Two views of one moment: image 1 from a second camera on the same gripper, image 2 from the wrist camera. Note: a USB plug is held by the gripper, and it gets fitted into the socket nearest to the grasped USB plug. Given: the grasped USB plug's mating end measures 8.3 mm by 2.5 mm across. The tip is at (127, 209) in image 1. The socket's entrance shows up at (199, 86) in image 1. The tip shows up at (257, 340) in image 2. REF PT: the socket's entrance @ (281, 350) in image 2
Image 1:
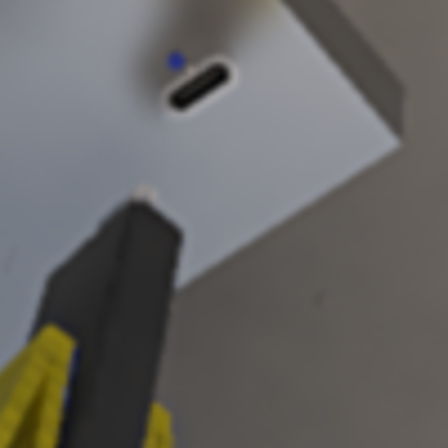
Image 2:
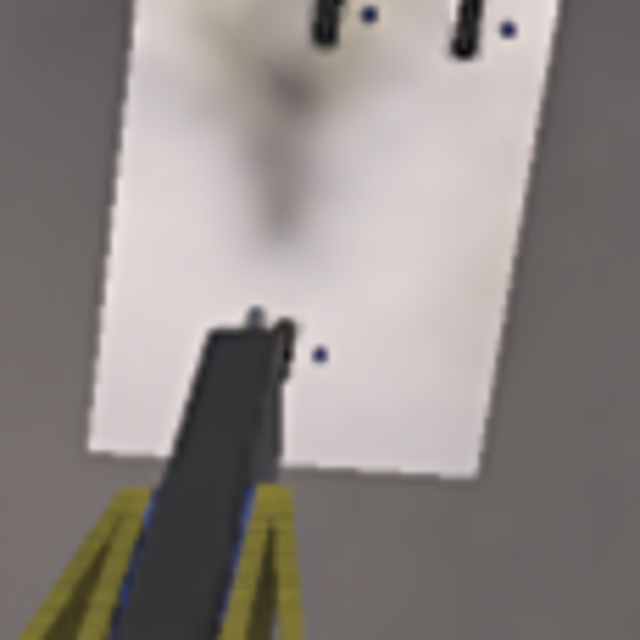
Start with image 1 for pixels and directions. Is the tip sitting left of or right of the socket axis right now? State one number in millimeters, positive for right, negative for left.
-3.3

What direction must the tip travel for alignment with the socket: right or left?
right

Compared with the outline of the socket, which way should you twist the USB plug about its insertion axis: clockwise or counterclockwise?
Twist it clockwise.

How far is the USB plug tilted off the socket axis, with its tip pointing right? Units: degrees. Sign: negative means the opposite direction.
-4

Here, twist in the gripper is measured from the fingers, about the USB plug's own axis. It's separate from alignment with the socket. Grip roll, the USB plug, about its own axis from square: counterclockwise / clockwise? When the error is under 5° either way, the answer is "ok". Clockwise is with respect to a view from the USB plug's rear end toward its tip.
ok

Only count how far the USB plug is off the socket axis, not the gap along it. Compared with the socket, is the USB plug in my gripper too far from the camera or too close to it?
It's too far from the camera.

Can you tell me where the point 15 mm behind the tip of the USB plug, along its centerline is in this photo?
(101, 313)

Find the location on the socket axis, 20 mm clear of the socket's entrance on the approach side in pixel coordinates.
(163, 200)

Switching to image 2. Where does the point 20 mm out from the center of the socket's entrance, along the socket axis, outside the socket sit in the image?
(263, 488)

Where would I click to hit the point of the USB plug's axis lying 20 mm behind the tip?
(219, 494)

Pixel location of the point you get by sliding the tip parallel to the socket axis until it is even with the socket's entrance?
(268, 271)

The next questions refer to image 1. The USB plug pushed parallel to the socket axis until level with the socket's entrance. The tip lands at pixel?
(149, 146)
